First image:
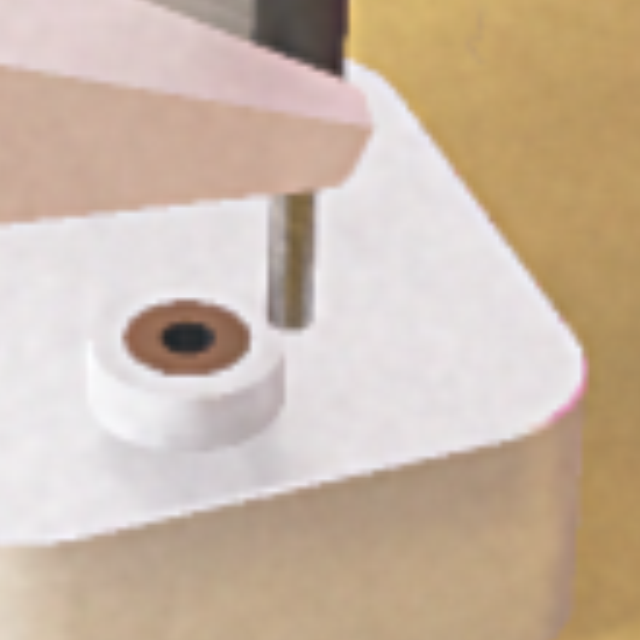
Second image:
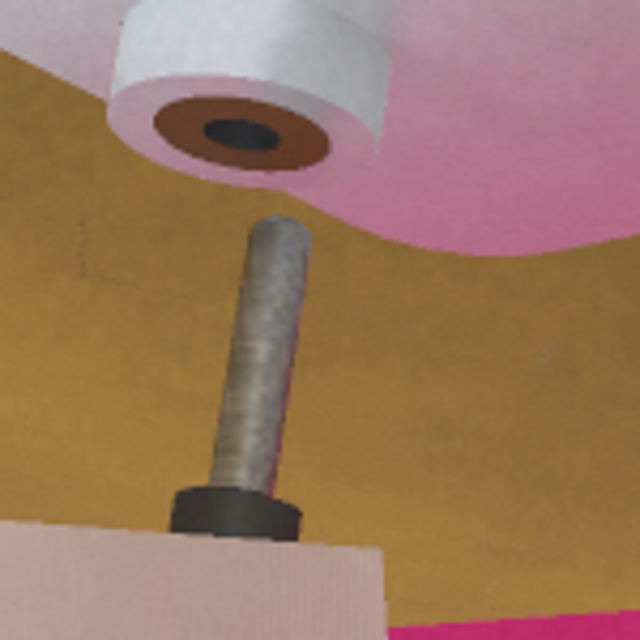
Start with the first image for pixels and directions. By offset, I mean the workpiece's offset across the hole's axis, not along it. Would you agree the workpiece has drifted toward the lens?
Yes

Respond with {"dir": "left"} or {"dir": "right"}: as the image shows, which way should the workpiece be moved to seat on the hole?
{"dir": "left"}

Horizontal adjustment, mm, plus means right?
-8.4 mm

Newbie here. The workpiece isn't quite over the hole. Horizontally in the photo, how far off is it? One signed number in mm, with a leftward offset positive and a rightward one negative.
-8.4 mm
